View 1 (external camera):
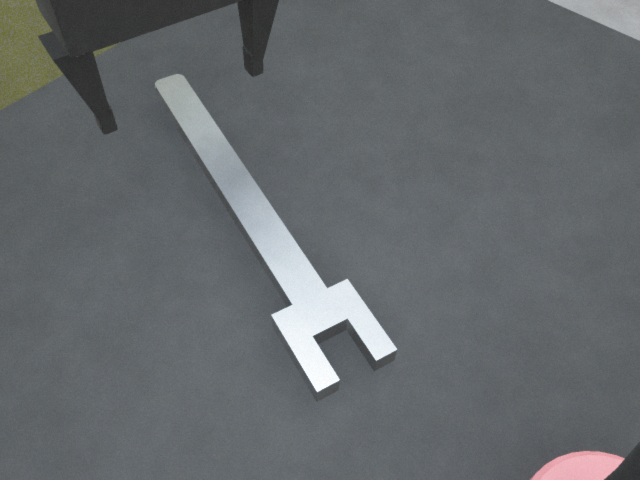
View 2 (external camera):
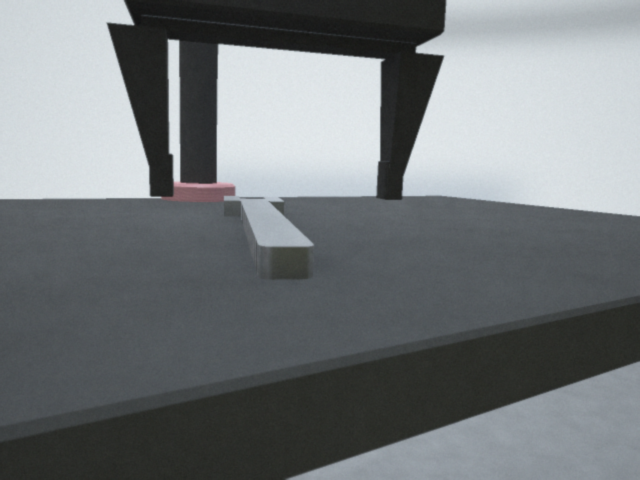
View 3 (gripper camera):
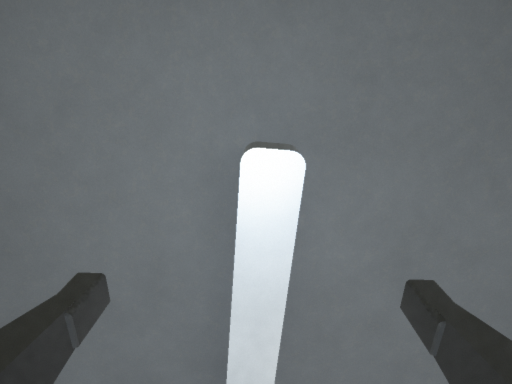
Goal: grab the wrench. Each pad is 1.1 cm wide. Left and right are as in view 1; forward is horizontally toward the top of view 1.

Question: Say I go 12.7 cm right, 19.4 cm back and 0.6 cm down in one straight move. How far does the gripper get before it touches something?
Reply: All the way
